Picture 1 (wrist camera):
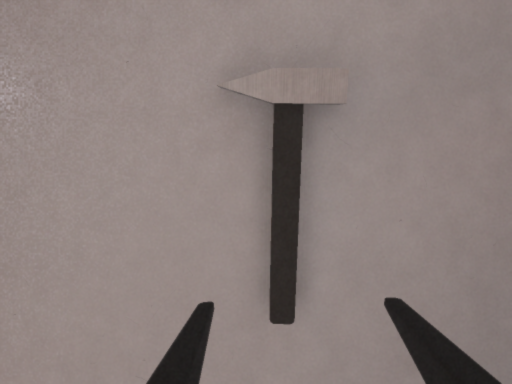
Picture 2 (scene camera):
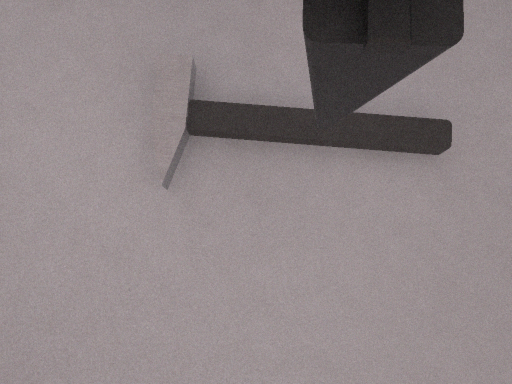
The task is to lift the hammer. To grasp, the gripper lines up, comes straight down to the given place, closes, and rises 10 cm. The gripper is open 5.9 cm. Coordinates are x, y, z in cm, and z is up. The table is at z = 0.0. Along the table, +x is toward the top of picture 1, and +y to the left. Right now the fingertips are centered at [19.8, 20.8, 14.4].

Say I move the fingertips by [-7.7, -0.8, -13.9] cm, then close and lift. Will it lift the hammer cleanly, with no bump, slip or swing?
No

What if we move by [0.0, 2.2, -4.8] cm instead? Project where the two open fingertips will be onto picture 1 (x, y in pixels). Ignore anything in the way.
[184, 250] and [303, 246]

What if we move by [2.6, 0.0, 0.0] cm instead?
[211, 235] and [391, 230]

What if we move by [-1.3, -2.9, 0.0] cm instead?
[295, 340] and [462, 337]

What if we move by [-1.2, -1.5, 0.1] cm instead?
[257, 338] and [426, 335]

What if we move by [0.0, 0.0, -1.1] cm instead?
[218, 290] and [374, 286]

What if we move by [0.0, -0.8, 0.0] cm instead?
[237, 306] and [407, 302]

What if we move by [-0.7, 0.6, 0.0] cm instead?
[196, 324] and [363, 320]
